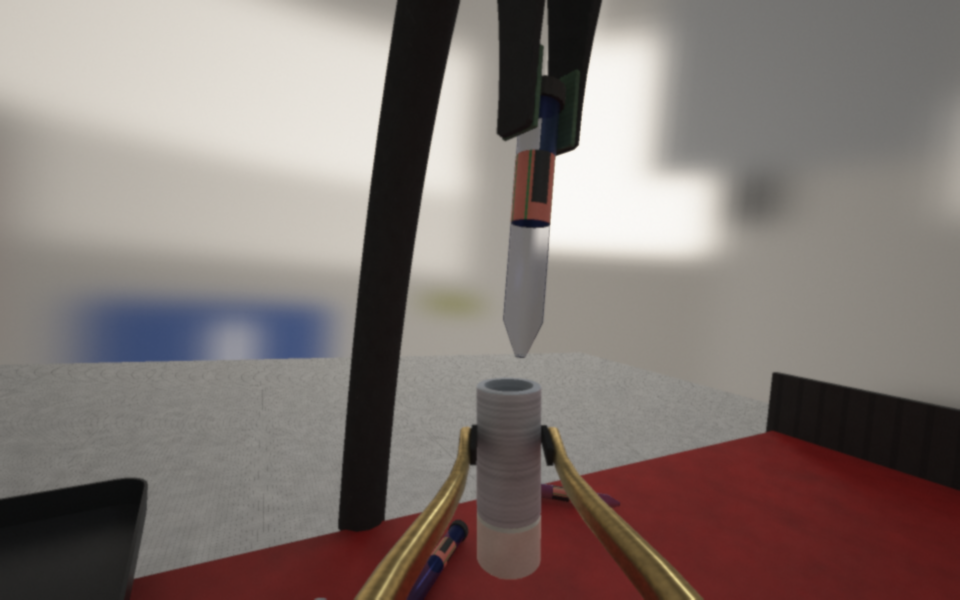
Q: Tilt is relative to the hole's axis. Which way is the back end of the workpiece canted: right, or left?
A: It's canted right.
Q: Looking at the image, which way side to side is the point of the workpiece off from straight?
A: Left
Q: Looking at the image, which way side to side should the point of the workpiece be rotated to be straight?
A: Right
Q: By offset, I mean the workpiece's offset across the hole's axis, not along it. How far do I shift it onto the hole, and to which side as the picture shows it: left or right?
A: 4 mm to the left
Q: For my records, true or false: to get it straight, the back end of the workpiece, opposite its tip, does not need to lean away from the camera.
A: True
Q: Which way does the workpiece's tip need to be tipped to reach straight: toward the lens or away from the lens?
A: Away from the lens, by 4°.
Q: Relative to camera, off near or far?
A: Far
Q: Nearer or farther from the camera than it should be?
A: farther
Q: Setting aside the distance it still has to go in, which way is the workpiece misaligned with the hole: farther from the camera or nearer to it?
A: Farther
